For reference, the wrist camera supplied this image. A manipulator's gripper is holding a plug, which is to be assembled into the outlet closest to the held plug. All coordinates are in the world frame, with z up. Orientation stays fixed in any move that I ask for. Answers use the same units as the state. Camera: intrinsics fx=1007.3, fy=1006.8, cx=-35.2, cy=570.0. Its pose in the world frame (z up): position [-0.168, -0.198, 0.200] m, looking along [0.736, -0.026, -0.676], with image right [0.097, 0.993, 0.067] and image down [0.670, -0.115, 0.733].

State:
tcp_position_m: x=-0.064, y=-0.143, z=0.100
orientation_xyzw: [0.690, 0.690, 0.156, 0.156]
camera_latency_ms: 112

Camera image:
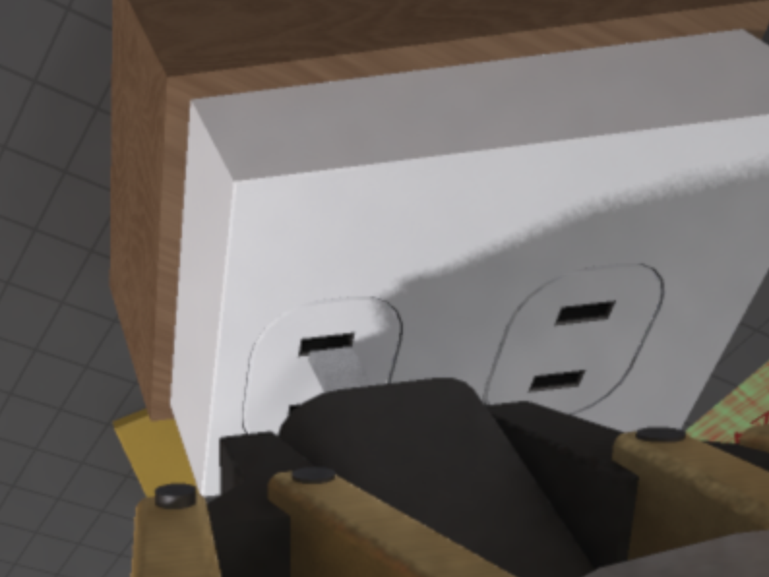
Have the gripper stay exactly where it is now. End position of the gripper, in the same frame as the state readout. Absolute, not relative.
x=-0.064, y=-0.143, z=0.100
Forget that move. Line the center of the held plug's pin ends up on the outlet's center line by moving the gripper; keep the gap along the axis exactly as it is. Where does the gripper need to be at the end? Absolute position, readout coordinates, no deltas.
x=-0.064, y=-0.143, z=0.100
